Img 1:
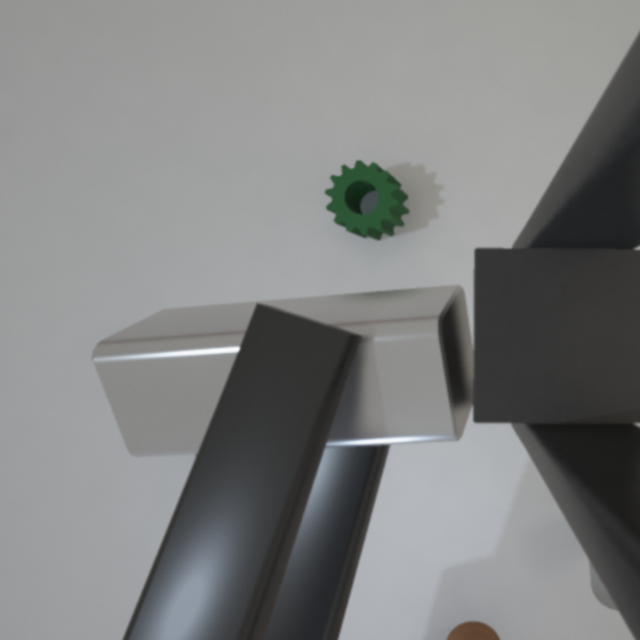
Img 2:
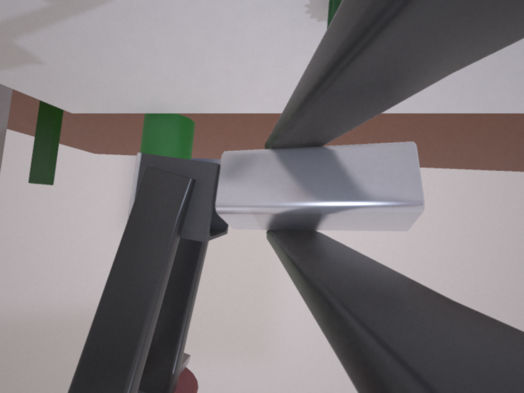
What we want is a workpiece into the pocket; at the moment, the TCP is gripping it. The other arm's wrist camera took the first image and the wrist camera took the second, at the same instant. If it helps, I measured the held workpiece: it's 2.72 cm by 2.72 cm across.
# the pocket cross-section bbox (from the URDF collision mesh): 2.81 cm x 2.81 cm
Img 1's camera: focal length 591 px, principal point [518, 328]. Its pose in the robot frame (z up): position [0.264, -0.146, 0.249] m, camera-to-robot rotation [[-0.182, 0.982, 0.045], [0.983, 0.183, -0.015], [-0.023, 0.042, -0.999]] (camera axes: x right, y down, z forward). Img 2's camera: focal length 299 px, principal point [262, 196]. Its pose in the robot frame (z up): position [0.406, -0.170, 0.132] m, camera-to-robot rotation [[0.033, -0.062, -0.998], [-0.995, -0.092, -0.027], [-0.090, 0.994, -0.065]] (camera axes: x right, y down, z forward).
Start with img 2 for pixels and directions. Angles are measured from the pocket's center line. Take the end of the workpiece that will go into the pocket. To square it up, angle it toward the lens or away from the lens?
Toward the lens

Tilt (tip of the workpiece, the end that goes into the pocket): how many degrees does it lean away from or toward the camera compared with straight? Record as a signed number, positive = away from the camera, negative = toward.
5°

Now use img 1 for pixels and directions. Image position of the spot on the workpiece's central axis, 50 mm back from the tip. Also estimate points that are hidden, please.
[241, 373]

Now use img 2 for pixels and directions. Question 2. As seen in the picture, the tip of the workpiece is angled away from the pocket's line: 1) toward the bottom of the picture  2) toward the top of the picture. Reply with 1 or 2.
1

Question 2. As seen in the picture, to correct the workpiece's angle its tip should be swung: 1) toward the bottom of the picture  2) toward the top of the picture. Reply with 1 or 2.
2

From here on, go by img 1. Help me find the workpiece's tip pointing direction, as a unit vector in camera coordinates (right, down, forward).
[0.99, -0.07, -0.11]

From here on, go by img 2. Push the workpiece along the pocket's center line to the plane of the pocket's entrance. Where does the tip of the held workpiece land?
[221, 191]

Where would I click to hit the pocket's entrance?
[223, 202]

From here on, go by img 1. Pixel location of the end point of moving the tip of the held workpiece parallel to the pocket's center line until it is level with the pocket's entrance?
[476, 358]

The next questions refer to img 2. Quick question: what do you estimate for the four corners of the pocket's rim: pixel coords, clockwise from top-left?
[218, 168], [235, 174], [227, 231], [208, 237]

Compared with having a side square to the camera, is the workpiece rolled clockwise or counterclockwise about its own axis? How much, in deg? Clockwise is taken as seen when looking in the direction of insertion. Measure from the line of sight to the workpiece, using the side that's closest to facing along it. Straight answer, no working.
Clockwise, 24°

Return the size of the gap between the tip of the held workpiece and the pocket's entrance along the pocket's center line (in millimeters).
3.1 mm

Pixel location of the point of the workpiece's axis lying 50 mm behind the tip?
[350, 189]

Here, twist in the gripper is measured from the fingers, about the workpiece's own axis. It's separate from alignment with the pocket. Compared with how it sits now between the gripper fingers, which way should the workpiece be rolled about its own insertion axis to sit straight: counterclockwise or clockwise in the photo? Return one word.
counterclockwise

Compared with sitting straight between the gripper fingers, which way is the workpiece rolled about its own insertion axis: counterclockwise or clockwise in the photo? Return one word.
clockwise

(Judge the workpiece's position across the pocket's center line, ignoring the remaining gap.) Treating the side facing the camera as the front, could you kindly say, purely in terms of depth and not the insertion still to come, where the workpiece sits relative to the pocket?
In front of it

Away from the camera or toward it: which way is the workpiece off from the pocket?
toward

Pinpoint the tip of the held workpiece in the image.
[228, 192]

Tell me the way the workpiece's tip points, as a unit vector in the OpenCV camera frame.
[-0.97, 0.01, 0.22]

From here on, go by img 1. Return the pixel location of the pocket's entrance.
[475, 335]

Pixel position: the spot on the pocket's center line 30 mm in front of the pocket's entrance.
[327, 334]

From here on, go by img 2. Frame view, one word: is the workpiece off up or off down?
up

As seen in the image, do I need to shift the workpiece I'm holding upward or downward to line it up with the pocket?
downward

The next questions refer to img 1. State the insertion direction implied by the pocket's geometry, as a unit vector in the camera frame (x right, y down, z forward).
[1.00, 0.01, 0.04]

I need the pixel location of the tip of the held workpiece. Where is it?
[461, 358]

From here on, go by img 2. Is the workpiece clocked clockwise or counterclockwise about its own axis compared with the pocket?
Clockwise

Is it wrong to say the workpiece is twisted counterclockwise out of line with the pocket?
Yes

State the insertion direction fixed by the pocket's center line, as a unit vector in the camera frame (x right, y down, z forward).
[-0.98, -0.15, 0.15]

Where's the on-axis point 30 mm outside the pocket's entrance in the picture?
[290, 213]

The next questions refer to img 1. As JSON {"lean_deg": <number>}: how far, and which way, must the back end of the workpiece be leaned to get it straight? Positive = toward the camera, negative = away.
{"lean_deg": 9}

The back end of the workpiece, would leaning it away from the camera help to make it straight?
No
